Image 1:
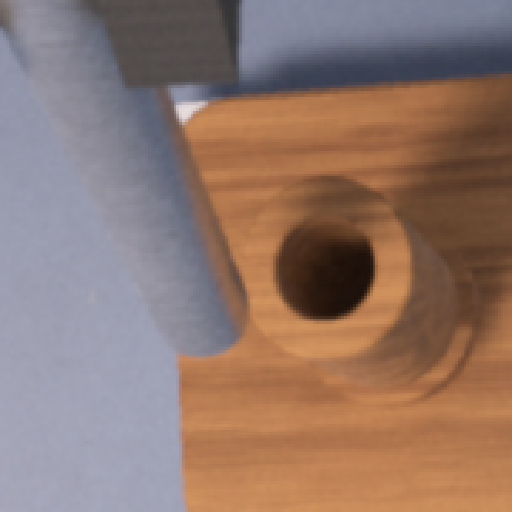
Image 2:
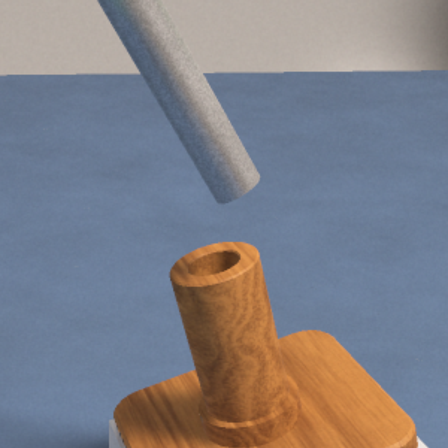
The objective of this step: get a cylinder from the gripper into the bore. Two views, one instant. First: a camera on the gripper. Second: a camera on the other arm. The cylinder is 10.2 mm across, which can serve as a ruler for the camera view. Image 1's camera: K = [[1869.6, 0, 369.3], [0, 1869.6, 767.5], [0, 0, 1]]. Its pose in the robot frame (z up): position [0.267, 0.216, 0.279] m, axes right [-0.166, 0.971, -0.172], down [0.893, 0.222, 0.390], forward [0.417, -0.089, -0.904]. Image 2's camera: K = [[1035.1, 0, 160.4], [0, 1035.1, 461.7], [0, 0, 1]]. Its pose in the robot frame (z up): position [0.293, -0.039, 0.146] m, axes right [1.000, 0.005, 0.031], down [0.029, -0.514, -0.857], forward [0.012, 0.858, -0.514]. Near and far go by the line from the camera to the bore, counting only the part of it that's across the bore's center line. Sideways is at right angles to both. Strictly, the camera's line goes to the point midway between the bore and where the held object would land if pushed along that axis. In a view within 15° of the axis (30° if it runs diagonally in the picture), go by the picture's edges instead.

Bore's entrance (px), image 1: (325, 267)
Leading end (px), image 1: (203, 312)
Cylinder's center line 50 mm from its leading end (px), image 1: (86, 55)
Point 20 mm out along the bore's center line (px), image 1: (283, 237)
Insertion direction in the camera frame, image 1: [0.19, -0.10, 0.98]
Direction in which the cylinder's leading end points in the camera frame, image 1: [0.10, 0.17, 0.98]
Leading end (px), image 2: (238, 188)
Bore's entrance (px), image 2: (213, 262)
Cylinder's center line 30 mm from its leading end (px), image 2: (161, 56)
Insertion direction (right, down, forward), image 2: [0.25, 0.79, 0.56]
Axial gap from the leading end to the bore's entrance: 17.8 mm
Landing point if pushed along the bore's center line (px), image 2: (255, 267)
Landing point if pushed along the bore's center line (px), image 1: (245, 333)
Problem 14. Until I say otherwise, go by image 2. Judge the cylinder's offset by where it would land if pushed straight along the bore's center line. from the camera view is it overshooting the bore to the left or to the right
to the right
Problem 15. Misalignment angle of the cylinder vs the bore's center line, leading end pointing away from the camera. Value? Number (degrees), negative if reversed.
-2
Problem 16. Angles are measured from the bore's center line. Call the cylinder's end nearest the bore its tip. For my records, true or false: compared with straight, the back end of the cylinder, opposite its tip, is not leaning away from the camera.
False
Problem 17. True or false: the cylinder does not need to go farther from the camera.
False
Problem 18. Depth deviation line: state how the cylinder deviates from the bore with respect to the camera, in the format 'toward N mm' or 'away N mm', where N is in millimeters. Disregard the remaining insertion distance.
toward 7.8 mm
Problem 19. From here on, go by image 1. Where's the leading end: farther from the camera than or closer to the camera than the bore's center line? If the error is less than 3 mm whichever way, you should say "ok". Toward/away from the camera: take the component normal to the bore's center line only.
Farther
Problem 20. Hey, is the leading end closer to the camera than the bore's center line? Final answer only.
No
